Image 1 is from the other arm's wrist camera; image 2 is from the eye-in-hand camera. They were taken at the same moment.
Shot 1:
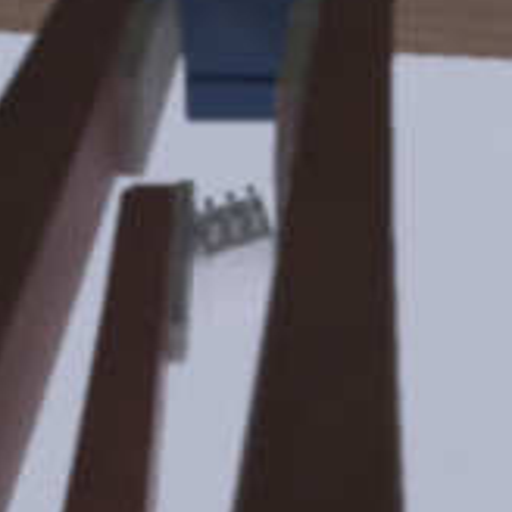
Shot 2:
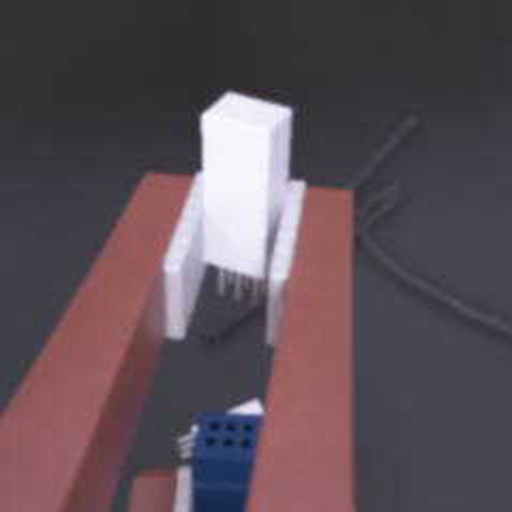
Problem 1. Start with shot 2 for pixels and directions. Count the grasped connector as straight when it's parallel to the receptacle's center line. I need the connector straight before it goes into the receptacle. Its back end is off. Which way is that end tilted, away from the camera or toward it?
Away from the camera.
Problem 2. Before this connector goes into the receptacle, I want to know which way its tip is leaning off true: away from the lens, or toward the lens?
Toward the lens
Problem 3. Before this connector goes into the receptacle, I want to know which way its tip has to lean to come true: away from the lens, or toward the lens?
Away from the lens
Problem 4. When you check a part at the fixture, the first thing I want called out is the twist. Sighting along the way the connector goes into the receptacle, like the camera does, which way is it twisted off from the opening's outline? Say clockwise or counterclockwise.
clockwise
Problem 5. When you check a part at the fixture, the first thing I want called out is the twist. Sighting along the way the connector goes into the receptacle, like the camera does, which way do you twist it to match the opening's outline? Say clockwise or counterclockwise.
counterclockwise
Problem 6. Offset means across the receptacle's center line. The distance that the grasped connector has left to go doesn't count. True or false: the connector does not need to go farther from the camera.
True
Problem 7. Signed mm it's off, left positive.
-1.9 mm
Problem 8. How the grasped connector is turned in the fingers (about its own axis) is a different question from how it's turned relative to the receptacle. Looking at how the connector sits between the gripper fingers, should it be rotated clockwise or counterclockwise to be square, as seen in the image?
Counterclockwise
